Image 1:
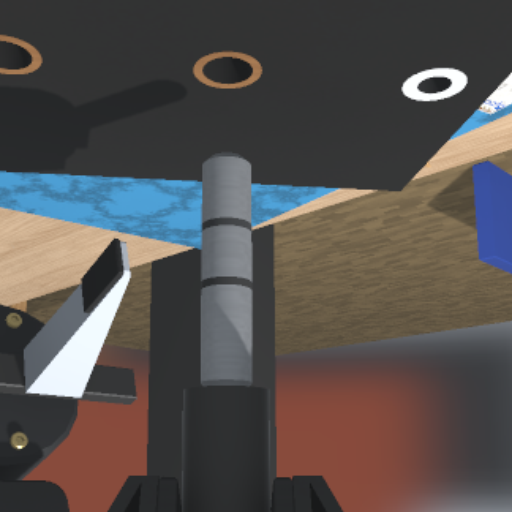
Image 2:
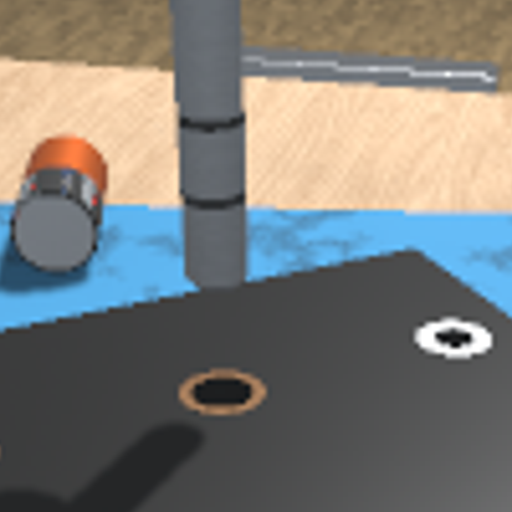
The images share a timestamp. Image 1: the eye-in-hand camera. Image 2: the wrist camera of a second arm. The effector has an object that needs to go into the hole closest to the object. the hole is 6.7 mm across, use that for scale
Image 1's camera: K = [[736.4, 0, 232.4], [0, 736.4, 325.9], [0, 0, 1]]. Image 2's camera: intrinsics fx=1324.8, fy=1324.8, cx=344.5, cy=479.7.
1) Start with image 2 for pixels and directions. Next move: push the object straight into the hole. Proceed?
Yes. It's lined up and straight, so slide it straight in.
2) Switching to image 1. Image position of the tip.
(226, 159)
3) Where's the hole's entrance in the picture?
(227, 70)
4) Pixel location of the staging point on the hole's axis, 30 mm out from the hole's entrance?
(227, 289)
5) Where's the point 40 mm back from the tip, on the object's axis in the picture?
(226, 474)
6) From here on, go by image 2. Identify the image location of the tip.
(217, 283)
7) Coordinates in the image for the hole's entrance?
(222, 392)
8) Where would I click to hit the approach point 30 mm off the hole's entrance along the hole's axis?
(211, 111)
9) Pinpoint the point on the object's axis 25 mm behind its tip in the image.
(206, 27)
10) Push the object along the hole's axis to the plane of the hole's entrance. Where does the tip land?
(221, 392)
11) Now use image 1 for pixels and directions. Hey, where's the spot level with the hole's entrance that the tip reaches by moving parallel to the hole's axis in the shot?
(226, 70)
